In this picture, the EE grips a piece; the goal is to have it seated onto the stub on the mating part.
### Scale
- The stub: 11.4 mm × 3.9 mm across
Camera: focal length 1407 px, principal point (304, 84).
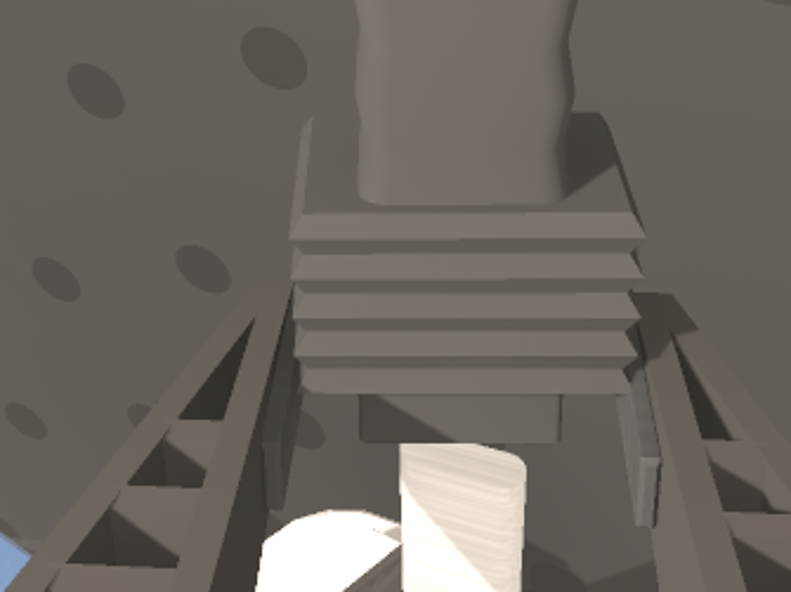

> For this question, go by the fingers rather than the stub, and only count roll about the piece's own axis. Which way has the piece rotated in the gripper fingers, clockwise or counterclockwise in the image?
Counterclockwise
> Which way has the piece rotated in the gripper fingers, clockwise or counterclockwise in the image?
Counterclockwise
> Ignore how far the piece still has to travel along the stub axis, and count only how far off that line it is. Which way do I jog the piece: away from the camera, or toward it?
away
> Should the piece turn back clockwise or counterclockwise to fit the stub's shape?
clockwise
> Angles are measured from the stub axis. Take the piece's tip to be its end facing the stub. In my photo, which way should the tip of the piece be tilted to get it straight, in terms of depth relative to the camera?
Away from the camera
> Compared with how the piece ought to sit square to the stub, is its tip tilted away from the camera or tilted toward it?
Toward it
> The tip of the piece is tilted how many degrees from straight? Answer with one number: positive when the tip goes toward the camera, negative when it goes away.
+11°
